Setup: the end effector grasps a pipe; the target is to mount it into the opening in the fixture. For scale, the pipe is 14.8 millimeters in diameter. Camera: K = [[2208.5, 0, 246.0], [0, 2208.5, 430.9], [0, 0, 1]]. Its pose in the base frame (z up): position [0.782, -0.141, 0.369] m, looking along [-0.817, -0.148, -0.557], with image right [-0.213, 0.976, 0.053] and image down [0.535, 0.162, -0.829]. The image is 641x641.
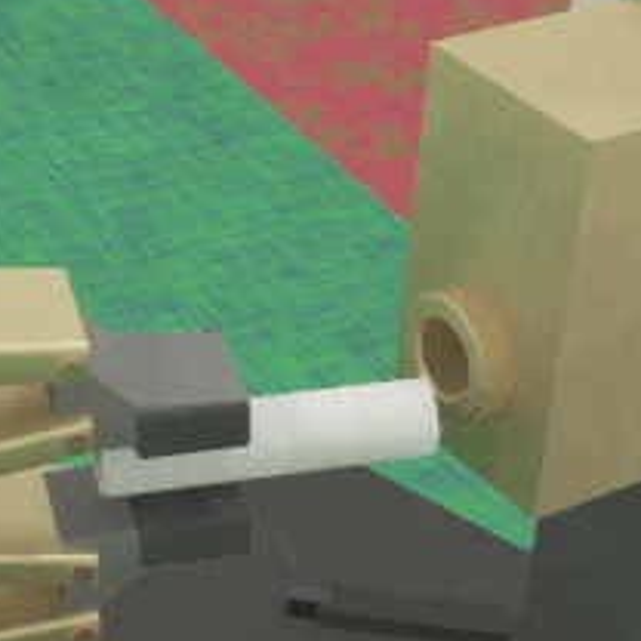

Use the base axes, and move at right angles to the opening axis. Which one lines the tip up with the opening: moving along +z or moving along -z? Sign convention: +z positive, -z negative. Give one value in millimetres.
9.1
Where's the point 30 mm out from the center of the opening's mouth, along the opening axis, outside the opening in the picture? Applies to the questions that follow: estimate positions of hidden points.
(310, 400)
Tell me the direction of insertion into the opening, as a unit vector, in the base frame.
[-0.71, 0.71, 0.00]
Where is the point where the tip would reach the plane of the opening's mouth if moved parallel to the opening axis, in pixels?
(448, 409)
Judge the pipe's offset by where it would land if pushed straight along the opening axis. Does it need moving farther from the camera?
No.
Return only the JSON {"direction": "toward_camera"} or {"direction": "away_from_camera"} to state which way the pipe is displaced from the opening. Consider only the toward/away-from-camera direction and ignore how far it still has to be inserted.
{"direction": "away_from_camera"}
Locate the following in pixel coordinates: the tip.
(427, 416)
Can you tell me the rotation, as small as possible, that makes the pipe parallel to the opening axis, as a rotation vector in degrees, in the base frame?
[-2, -2, 20]
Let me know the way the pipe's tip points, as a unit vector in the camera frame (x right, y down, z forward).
[0.97, -0.12, 0.19]
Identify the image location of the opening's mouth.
(441, 359)
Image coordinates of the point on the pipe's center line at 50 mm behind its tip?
(166, 449)
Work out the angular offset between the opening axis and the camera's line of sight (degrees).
56°
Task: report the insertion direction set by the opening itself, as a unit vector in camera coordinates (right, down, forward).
[0.84, -0.27, 0.48]
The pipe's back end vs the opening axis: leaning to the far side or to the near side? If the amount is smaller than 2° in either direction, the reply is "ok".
Far side
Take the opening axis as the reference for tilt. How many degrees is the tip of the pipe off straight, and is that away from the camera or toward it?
17°, toward the camera
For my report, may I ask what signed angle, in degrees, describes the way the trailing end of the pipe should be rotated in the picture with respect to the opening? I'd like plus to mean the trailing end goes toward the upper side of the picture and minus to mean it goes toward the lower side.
-10°
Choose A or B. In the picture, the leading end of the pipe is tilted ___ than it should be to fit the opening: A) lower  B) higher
A
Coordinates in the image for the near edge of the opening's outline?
(463, 351)
